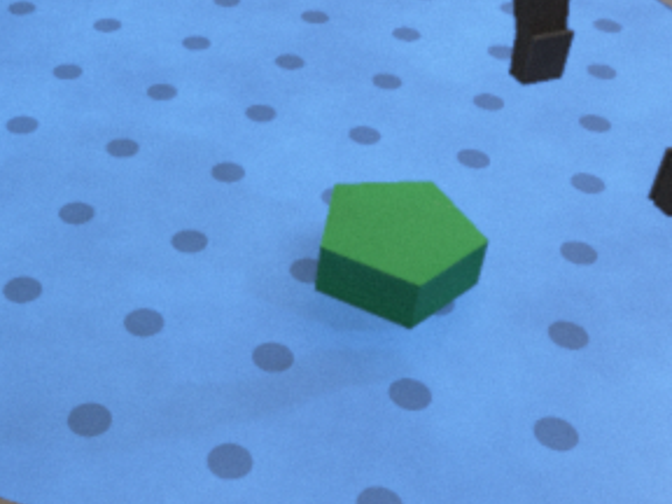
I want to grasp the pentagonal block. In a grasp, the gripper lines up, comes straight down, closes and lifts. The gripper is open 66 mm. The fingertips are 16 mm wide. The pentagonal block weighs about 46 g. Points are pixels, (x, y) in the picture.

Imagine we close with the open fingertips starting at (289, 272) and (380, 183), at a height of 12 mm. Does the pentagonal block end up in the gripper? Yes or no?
Yes
